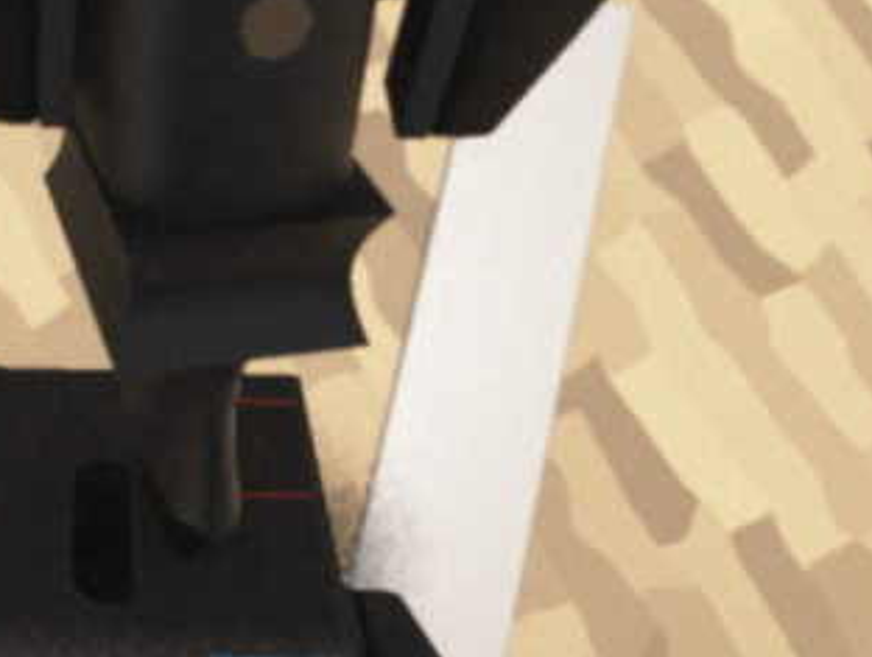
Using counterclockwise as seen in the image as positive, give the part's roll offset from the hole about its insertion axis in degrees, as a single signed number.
11.7
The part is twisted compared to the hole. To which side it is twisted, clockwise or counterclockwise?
Counterclockwise
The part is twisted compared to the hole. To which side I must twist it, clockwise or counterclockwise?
Clockwise
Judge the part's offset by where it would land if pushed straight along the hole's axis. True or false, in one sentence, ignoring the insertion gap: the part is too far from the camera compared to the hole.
True, it is too far from the camera.
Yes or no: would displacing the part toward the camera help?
Yes
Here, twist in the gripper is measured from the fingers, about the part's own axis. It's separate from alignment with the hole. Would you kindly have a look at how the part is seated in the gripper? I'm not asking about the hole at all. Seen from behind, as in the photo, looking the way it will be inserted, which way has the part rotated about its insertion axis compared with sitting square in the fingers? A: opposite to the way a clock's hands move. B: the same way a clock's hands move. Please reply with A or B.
A
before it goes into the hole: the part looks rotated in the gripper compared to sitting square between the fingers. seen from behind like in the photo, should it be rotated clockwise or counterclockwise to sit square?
clockwise
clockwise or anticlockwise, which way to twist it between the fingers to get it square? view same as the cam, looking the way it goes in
clockwise
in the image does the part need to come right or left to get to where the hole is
left
